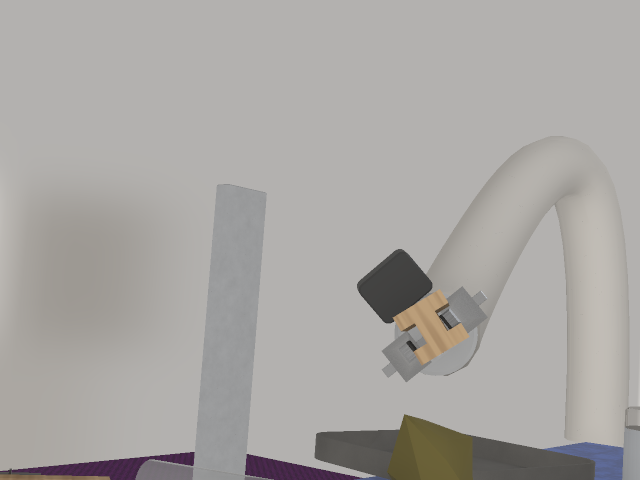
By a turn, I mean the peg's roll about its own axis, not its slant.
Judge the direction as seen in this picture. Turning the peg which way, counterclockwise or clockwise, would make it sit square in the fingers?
Counterclockwise
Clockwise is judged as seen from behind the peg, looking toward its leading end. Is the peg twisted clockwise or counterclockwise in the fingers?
Counterclockwise
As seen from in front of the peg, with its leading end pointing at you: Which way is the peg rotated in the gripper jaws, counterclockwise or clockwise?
Clockwise
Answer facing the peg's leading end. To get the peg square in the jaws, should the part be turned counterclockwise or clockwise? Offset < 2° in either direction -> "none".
Counterclockwise
